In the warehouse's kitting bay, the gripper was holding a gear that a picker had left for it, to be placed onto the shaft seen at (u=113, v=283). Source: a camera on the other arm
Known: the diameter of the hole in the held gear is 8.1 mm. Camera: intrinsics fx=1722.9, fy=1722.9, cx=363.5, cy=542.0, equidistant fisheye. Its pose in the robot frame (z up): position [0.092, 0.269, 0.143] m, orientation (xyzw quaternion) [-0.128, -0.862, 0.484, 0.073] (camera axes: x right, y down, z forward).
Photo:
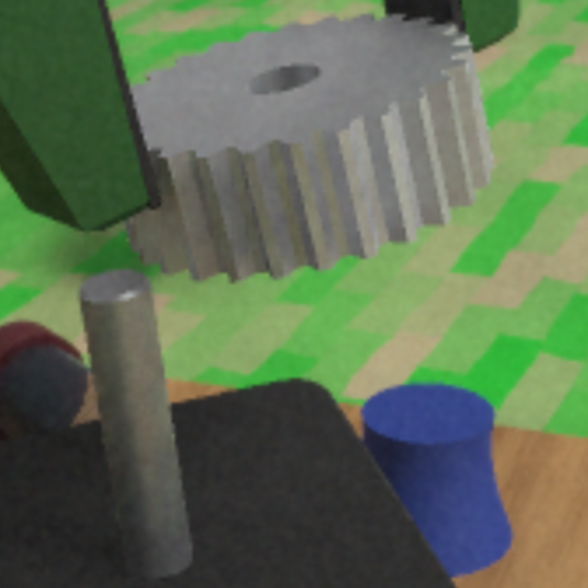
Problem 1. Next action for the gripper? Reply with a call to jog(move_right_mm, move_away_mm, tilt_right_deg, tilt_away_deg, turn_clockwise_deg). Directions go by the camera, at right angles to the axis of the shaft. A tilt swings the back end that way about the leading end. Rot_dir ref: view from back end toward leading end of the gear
jog(-21.3, -10.5, 7, 1, 0)
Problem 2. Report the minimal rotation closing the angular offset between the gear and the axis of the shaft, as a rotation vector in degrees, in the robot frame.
[-1, -7, 0]
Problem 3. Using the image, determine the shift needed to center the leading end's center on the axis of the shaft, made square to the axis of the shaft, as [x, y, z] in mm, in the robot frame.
[22.7, 6.7, -1.9]
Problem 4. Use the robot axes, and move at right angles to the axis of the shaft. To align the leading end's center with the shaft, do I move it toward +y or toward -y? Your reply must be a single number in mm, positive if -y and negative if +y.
-6.7
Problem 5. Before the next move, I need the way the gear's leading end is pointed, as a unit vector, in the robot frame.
[-0.21, 0.01, -0.98]
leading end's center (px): (310, 195)
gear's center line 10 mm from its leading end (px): (289, 108)
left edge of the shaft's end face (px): (81, 287)
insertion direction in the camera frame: [0.08, 0.84, 0.54]
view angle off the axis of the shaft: 67°
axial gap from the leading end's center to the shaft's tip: 2.6 mm
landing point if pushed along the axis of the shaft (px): (312, 217)
